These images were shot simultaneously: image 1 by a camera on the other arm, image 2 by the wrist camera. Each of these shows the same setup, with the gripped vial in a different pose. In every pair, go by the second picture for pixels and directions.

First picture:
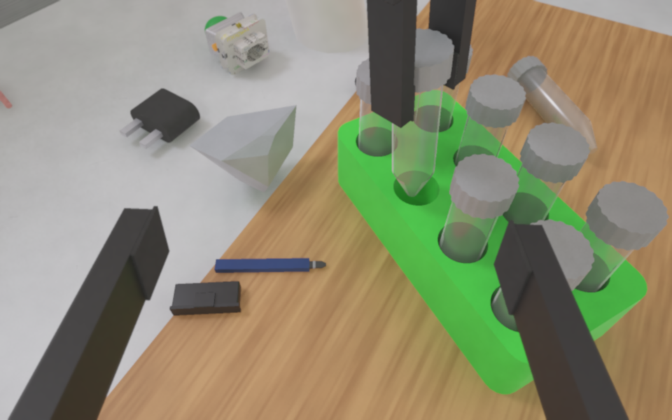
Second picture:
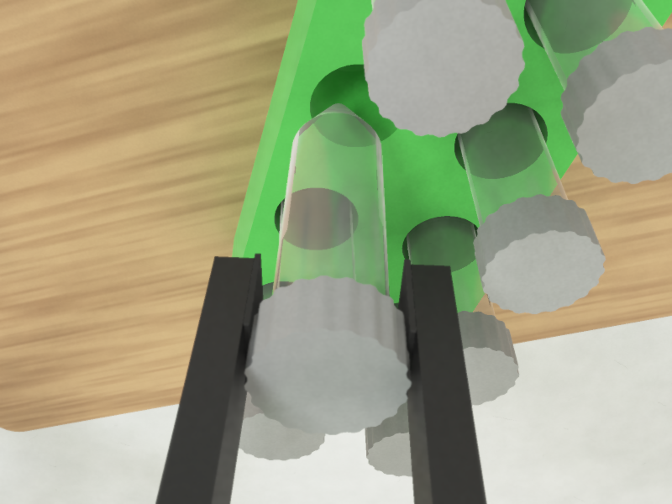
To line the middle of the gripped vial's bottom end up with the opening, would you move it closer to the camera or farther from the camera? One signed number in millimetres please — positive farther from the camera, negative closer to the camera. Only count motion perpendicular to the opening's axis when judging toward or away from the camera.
-0.7
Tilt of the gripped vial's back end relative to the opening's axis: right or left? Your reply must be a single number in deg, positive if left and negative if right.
2
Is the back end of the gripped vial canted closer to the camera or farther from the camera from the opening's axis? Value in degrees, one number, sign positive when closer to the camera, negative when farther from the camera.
4
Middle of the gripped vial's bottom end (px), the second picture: (338, 112)
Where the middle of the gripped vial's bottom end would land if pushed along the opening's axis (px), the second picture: (338, 110)

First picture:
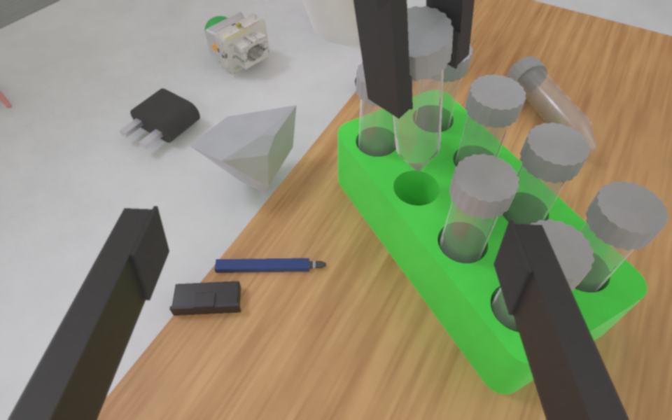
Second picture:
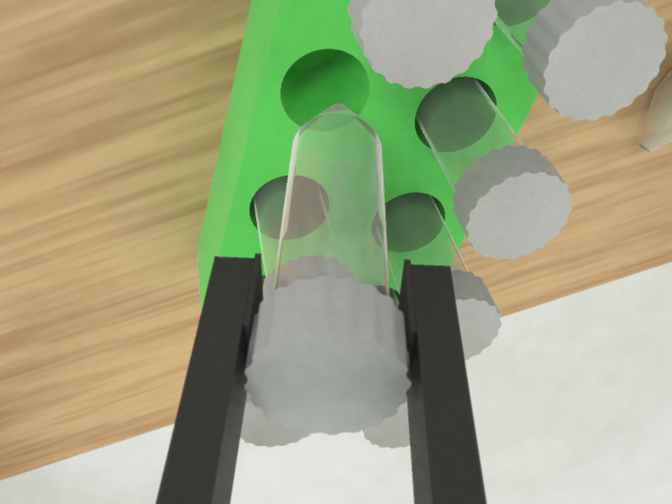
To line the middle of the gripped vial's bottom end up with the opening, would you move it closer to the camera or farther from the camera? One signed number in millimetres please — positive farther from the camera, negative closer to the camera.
1.5
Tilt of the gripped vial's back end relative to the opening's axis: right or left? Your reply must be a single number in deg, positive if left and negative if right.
11
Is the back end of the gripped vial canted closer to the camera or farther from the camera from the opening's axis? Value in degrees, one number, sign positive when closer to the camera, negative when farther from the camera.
4
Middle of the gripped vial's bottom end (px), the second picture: (338, 112)
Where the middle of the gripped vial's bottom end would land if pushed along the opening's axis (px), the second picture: (328, 85)

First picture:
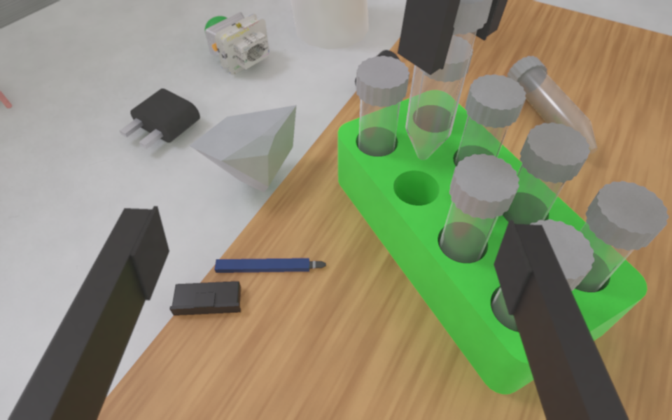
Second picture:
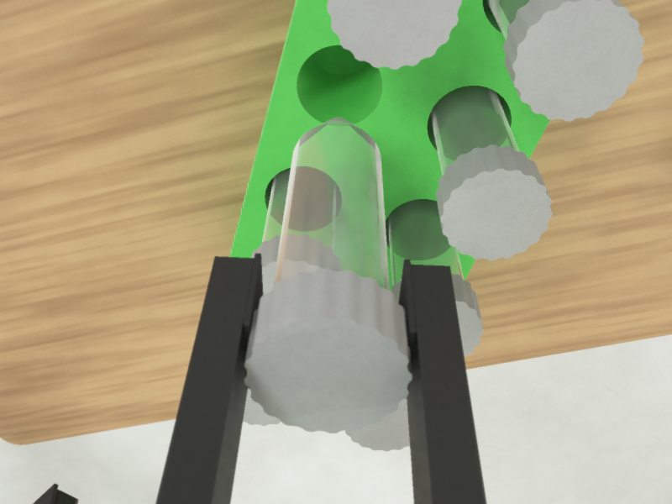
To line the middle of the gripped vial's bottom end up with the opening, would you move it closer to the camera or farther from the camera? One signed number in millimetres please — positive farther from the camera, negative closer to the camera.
-0.2
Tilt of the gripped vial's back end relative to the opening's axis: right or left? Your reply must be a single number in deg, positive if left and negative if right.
0
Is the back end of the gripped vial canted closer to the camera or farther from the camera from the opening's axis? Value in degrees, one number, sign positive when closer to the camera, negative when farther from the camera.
0
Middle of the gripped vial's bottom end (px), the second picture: (338, 126)
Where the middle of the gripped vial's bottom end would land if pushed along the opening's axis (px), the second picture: (339, 87)

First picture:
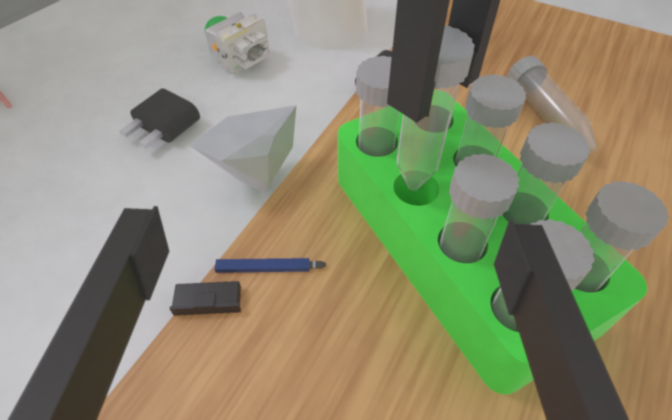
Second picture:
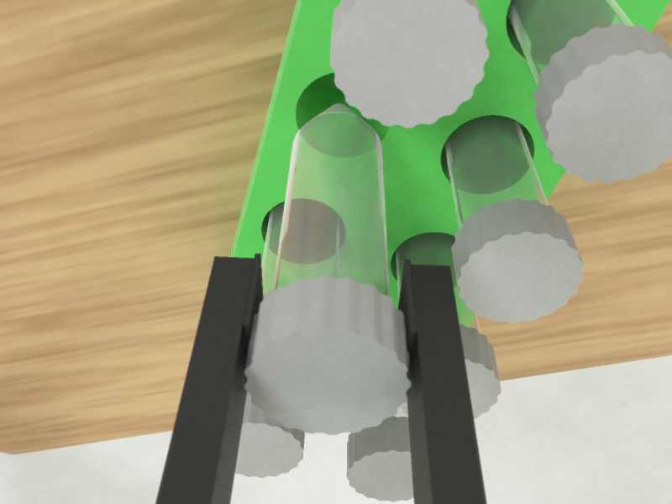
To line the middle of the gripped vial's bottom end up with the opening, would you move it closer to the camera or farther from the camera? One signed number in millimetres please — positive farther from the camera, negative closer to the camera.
1.4
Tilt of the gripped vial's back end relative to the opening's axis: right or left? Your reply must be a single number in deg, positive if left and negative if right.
0
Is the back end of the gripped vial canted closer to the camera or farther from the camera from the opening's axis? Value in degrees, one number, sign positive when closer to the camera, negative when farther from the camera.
0
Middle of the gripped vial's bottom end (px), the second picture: (338, 112)
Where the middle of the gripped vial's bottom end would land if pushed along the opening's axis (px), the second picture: (338, 111)
